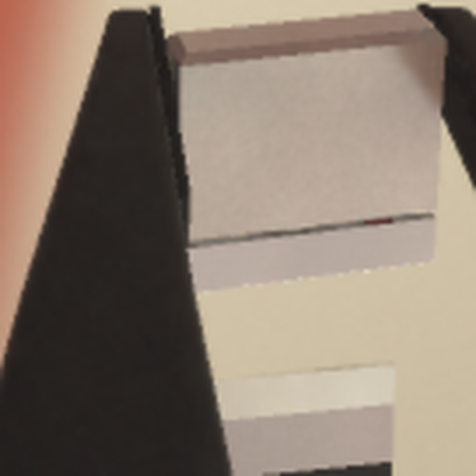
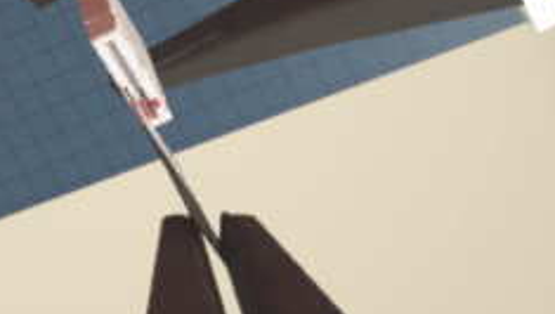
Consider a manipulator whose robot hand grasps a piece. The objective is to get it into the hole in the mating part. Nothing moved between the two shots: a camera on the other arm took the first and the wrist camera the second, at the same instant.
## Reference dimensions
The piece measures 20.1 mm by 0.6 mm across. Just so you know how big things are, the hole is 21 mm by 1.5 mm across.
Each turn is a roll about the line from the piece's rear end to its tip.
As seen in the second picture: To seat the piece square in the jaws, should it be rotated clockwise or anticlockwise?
clockwise
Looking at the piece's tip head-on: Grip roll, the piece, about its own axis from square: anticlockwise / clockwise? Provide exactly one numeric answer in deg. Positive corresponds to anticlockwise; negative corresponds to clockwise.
-30.1
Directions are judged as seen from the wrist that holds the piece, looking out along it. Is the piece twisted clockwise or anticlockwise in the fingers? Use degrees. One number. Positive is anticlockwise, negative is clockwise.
30.1
